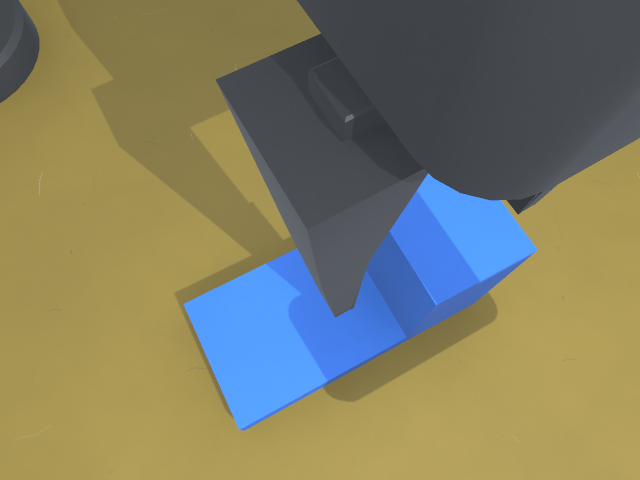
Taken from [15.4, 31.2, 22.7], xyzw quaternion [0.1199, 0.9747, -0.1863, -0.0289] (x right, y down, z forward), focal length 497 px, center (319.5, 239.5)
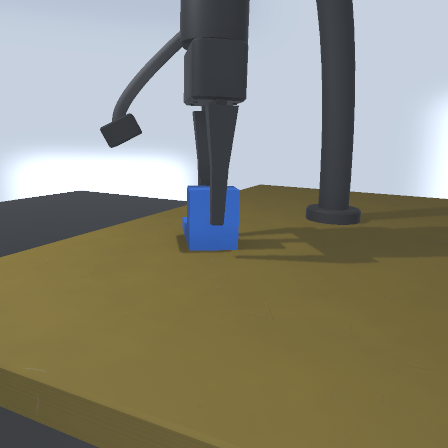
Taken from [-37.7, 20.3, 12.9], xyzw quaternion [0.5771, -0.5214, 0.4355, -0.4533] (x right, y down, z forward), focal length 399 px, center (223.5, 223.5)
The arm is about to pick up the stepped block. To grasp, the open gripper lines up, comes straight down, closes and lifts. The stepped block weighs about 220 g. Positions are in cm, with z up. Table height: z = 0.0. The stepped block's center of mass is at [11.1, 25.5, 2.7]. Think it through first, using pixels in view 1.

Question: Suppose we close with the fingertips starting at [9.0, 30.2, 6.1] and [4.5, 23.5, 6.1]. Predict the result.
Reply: Open fingertips: [493, 354] and [538, 156]
Their height above the table: 6.1 cm
Way in: clear.
The fingers overlap it by 1.1 cm from their tips.
They meet a corner or a slope.
That's too steep for friction to hold.
Answer: It slips out as the fingers close.
